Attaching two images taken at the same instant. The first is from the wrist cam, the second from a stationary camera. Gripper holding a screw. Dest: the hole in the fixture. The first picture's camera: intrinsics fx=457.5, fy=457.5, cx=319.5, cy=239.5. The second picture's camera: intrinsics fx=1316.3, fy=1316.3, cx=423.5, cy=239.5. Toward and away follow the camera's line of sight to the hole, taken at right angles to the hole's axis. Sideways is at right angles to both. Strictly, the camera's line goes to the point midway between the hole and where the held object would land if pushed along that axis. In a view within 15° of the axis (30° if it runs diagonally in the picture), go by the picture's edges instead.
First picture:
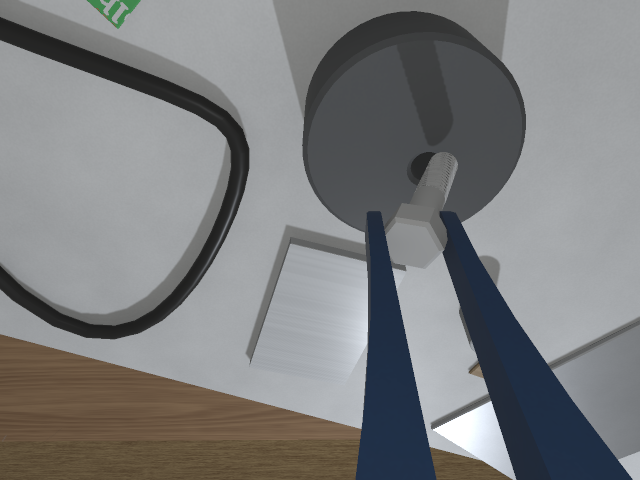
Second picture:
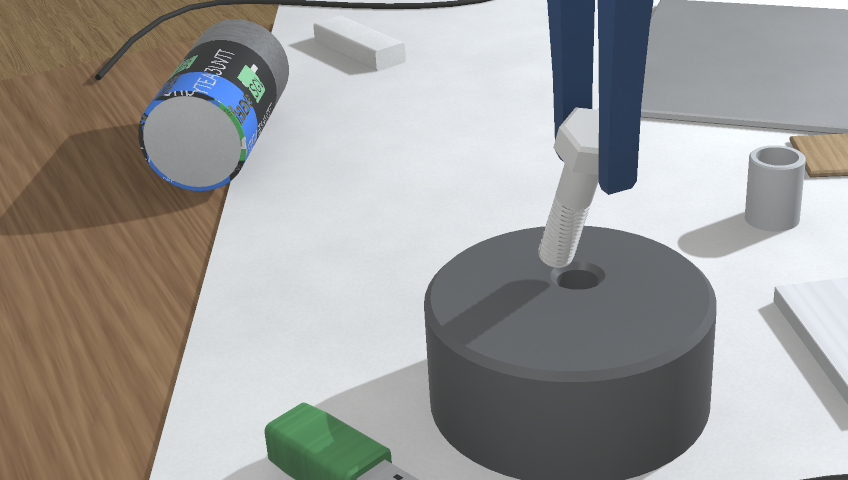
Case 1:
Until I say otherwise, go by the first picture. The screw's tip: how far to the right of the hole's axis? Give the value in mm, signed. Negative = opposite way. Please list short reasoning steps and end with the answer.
Tip at (443, 164), hole at (427, 168)
Gap along the axis ≈ 4.9 mm
Pushed straight in, it lands at (440, 156)
Its miss has a component of 16.2 px to the right
Scale that way ≈ 3.62 px/mm
Offset = 16.2 / 3.62 = 4.5 mm
=> 4.5

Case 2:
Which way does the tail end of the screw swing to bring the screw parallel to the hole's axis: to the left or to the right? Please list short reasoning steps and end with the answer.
Tip at (443, 164)
30 mm back along its center line: (419, 222)
If it were straight, that would be at (472, 226)
The difference has a component of 47.4 px to the left
At about 4.56 px/mm, that's 47.4 / 4.56 = 10.4 mm
Its tail end leans asin(10.4 / 30) = 20° that way, so its tip points to the right
=> right

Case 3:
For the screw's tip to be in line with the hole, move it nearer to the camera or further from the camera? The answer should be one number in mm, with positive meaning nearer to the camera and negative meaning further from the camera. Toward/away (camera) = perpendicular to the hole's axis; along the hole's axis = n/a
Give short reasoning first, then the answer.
The first picture: tip at (443, 164), hole at (427, 168)
The second picture: tip at (555, 255), hole at (577, 275)
Let g be the gap along the axis, d the offset away from the first picture's camera, and s the offset to the right in the first picture
s ≈ 4.5 mm
In the first picture it looks 0.6 mm out along the axis: 0.51 g + 0.86 d - 0.03 s = 0.6
In the second picture it looks 4.4 mm out along the axis: 0.86 g + 0.44 d + 0.26 s = 4.4
Solving: g = 4.8 mm, d = -2.0 mm
=> -2.0
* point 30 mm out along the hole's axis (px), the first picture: (451, 228)
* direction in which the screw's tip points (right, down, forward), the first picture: [0.38, -0.57, 0.73]
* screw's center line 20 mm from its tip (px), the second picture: (574, 193)
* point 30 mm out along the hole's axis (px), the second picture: (578, 152)
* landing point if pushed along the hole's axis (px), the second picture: (555, 274)

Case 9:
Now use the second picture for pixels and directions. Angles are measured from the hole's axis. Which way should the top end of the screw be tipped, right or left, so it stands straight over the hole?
It should be tipped left.

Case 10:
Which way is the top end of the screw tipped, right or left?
It's tipped right.
